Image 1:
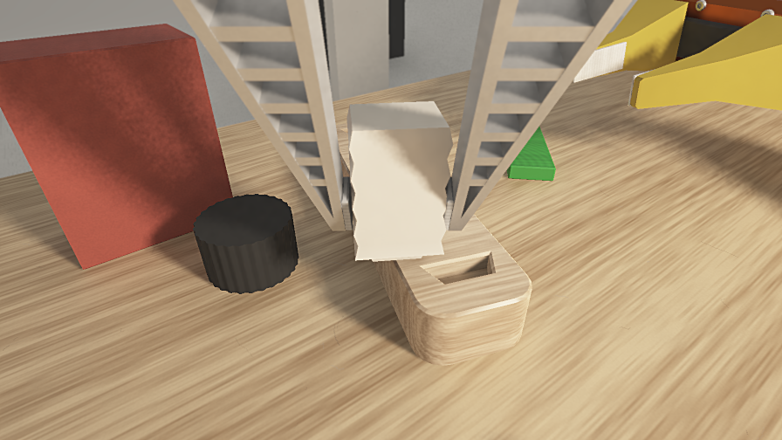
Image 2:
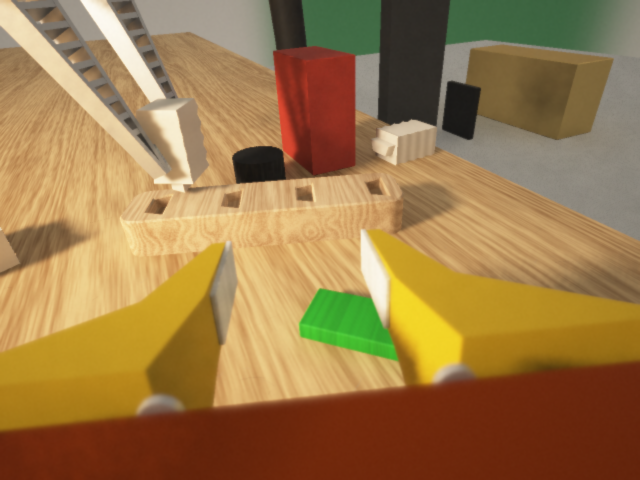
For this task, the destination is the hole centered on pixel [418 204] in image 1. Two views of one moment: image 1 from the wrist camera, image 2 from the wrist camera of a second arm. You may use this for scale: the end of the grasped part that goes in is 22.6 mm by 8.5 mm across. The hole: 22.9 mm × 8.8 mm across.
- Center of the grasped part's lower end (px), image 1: (395, 252)
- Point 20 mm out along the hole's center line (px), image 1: (420, 157)
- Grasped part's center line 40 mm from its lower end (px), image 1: (396, 134)
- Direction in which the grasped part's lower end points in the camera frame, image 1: [0.00, 0.84, 0.54]
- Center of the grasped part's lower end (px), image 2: (185, 184)
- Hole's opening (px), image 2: (232, 198)
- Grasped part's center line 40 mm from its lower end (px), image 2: (168, 114)
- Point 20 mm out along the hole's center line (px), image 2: (226, 163)
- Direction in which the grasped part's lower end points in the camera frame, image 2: [0.03, 0.84, 0.54]
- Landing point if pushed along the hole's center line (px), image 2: (186, 188)
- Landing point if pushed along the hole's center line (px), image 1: (395, 258)

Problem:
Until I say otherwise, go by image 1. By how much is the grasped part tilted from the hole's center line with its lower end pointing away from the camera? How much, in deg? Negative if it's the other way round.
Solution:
-1

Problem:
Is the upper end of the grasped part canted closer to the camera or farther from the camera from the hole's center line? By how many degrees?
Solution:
Farther, 1 deg

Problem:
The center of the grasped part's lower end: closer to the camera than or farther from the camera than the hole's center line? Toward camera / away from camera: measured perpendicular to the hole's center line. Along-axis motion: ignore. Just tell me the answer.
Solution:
Closer

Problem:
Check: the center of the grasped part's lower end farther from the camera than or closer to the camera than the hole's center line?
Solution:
Closer

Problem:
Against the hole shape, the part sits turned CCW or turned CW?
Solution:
CW

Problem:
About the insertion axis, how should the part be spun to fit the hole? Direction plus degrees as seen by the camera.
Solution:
CCW 11°

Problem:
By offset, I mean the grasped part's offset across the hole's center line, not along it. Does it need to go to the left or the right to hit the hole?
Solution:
right

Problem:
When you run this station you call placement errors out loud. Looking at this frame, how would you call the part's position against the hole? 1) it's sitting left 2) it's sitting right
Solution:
1

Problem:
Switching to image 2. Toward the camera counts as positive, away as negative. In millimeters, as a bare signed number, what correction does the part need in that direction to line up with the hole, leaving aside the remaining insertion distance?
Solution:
24.8

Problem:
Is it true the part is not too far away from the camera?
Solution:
No
